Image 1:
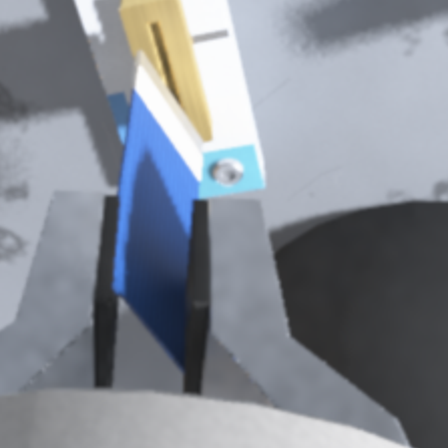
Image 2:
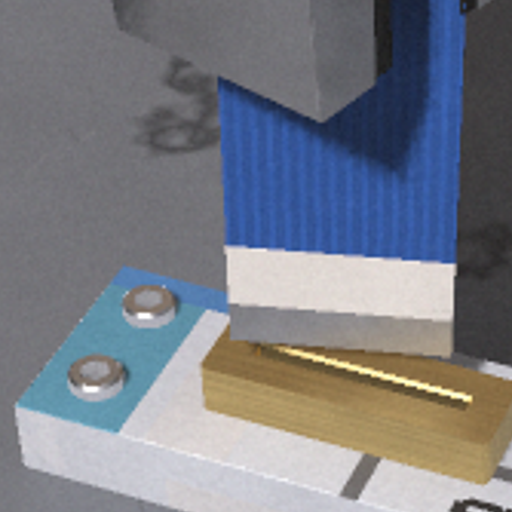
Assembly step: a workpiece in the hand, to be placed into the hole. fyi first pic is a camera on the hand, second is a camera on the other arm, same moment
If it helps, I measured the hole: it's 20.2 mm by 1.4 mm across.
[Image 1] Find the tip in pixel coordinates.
(170, 97)
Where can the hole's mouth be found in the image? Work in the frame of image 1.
(168, 78)
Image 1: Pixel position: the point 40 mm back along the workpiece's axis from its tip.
(152, 280)
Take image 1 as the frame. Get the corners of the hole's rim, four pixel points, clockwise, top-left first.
(148, 24), (157, 23), (186, 127), (178, 129)
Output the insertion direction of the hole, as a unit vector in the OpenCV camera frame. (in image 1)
[0.09, -0.64, 0.76]
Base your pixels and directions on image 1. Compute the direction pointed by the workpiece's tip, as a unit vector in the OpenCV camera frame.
[0.13, -0.65, 0.75]
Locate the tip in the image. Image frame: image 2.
(341, 345)
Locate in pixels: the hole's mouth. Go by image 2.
(360, 374)
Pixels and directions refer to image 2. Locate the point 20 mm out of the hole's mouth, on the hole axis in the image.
(357, 192)
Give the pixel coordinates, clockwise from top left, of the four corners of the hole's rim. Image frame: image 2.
(259, 342), (468, 398), (463, 408), (253, 351)
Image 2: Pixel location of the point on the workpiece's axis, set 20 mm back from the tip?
(340, 153)
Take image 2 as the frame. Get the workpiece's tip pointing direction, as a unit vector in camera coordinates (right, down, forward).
[-0.06, 0.71, 0.70]
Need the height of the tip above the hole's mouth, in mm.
2.9 mm
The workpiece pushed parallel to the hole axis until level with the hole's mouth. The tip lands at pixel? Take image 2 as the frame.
(342, 369)
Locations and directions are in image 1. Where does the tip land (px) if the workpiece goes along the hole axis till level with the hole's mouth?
(171, 87)
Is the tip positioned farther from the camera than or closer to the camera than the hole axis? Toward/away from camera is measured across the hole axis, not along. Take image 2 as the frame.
Farther
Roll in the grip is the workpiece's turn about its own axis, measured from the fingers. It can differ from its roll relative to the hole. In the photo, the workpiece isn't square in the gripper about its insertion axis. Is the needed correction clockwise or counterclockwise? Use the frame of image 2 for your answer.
Clockwise
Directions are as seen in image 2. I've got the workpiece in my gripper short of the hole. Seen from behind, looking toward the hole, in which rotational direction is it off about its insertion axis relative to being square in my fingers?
Counter-clockwise
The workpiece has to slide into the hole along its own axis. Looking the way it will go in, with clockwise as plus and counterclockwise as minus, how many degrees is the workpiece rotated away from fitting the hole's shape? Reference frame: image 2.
-16°
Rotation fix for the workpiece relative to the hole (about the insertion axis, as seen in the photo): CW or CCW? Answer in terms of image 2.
CW
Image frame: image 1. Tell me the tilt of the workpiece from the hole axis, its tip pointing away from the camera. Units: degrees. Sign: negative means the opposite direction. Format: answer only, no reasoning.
-1
